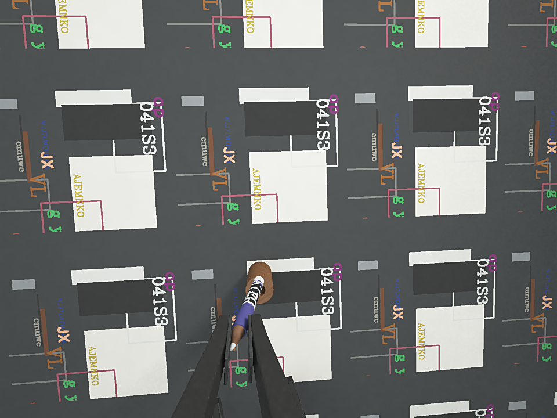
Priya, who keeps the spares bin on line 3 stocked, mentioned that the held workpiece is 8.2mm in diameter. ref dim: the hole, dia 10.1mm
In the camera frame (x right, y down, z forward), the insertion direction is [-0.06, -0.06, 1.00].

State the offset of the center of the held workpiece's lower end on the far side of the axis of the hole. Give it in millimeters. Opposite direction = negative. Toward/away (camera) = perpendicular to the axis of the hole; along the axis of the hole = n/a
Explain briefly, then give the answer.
Leading end at (259,280), hole at (259,290)
Gap along the axis ≈ 10.5 mm
Pushed straight in, it lands at (259,276)
Its miss has a component of 13.5 px toward the camera
Scale that way ≈ 1.16 px/mm
Offset = 13.5 / 1.16 = 11.6 mm
Answer: -11.6

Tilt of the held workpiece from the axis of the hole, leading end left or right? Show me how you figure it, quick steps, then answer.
Leading end at (259,280)
50 mm back along its center line: (247,308)
If it were straight, that would be at (258,308)
The difference has a component of 10.3 px left
At about 1.64 px/mm, that's 10.3 / 1.64 = 6.3 mm
Its rear end leans asin(6.3 / 50) = 7° that way, so its leading end points right
Answer: right

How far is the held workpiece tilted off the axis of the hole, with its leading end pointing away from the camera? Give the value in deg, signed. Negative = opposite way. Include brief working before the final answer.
Leading end at (259,280)
50 mm back along its center line: (247,308)
If it were straight, that would be at (258,308)
The difference has a component of 0.5 px away from the camera
At about 1.59 px/mm, that's 0.5 / 1.59 = 0.3 mm
Its rear end leans asin(0.3 / 50) = 0° that way
Answer: 0

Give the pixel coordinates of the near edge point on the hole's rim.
(259,284)

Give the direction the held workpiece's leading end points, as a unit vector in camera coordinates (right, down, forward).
[0.06, -0.06, 1.00]

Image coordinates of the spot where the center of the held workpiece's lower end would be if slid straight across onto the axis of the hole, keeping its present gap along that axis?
(259,295)

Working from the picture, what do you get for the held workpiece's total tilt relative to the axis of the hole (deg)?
7 degrees
